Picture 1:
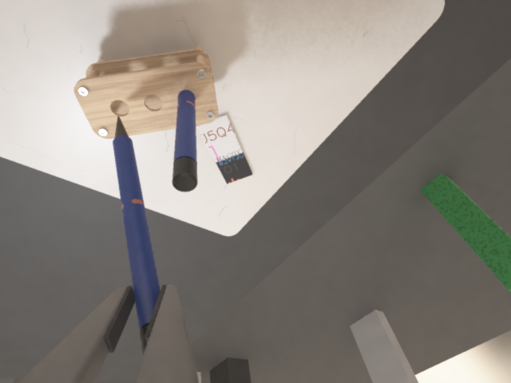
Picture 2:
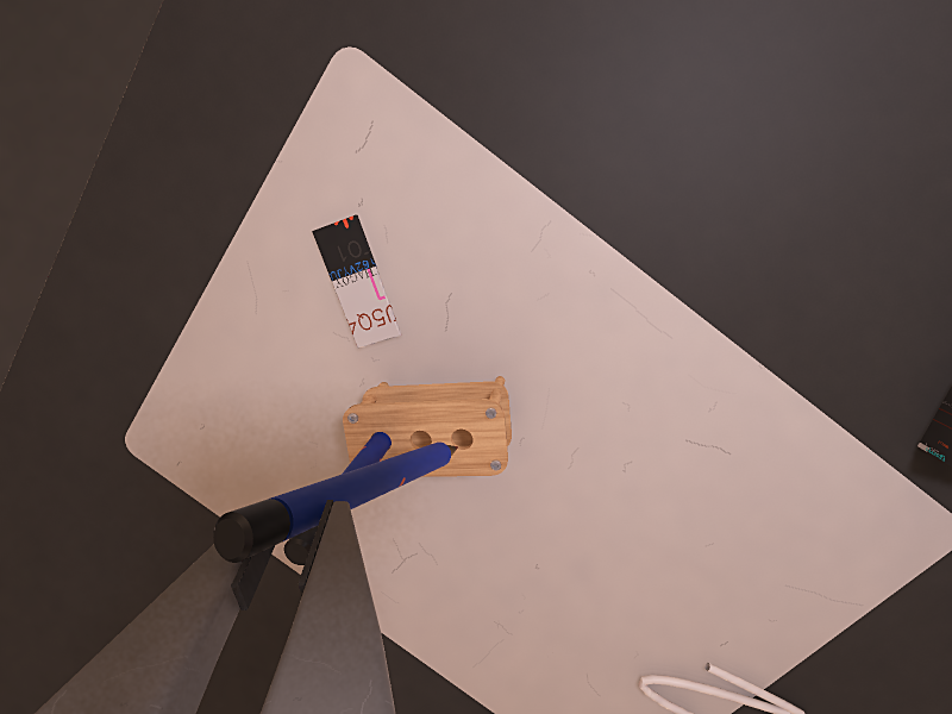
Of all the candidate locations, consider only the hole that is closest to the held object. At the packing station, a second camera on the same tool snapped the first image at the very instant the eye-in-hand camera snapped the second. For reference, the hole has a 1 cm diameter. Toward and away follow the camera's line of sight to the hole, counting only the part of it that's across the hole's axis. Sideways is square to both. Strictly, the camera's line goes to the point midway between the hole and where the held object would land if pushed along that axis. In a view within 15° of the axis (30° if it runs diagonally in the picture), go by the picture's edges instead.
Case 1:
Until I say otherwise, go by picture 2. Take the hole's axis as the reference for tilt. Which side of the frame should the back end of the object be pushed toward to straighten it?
Right

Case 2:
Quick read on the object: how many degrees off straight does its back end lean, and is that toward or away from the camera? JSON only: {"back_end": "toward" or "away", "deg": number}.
{"back_end": "toward", "deg": 13}

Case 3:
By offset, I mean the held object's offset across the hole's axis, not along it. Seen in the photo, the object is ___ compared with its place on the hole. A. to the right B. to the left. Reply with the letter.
B

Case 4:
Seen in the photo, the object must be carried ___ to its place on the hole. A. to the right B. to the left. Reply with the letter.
A

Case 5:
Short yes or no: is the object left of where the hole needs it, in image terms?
Yes
